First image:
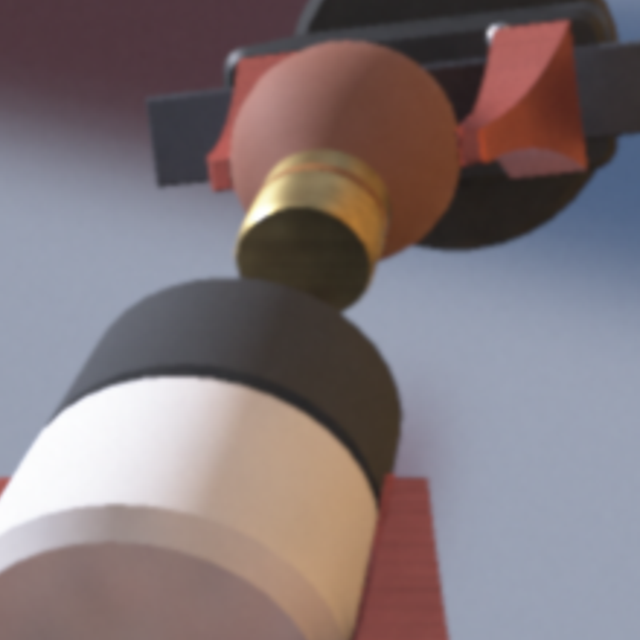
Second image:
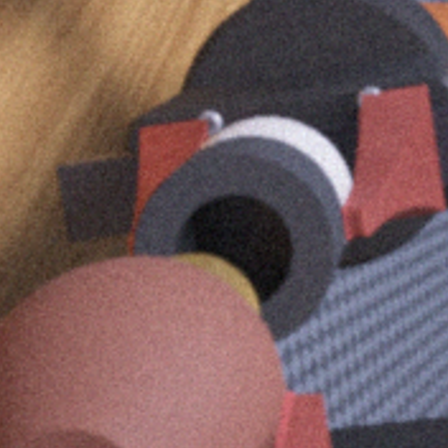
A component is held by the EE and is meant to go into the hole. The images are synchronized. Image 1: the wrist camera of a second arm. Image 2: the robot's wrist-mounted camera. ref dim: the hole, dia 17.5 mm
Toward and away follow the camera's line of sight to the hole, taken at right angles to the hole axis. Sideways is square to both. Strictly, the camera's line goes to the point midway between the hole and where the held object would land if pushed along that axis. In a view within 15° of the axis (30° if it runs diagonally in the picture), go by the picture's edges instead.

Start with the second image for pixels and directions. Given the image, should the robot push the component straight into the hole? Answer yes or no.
Yes. It's lined up and straight, so guide it straight in.
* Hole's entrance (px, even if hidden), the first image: (245, 408)
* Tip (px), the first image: (303, 264)
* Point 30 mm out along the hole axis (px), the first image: (313, 237)
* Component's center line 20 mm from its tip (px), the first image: (337, 178)
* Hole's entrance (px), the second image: (234, 252)
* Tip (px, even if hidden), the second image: (194, 317)
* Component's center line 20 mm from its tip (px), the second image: (146, 389)
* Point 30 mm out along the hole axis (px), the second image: (182, 330)
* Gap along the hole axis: 24.9 mm
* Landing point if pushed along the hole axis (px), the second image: (235, 255)
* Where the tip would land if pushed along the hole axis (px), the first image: (245, 412)
